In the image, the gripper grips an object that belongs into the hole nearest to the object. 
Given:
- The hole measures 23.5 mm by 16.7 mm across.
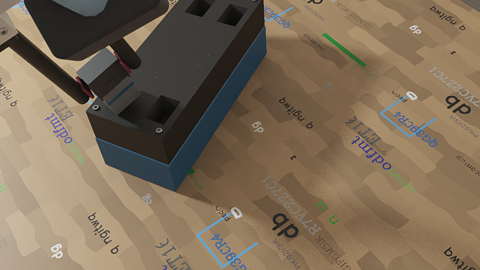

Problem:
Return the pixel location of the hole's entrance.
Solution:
(162, 109)
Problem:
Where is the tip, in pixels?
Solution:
(122, 98)
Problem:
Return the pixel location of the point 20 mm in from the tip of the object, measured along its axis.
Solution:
(111, 84)
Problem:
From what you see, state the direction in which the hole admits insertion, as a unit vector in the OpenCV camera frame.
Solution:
[0.06, 0.63, 0.78]
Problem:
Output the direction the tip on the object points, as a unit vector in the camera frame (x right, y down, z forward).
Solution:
[0.22, 0.44, 0.87]
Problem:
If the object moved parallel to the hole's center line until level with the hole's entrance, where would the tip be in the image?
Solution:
(123, 101)
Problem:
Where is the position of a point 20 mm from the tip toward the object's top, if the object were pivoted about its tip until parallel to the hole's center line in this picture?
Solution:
(116, 79)
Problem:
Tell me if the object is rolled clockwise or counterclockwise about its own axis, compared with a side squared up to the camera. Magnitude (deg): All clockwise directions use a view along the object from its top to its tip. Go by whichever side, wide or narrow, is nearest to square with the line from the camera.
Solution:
5.9° counterclockwise
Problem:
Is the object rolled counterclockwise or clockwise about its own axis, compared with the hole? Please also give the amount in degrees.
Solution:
22.4° clockwise
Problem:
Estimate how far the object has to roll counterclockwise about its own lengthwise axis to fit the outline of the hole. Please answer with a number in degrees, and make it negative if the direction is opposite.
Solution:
22.4
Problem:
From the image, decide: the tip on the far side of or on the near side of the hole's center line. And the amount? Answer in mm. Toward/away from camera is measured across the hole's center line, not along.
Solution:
17.3 mm to the far side
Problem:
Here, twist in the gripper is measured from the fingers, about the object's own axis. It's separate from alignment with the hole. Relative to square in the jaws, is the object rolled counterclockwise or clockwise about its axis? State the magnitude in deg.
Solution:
12.7° counterclockwise
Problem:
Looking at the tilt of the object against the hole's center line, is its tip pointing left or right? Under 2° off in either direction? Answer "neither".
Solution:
right
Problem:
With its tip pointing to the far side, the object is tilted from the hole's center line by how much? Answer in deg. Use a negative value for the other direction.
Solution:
8.4
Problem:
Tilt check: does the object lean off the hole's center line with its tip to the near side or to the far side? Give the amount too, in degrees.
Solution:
8.4° to the far side
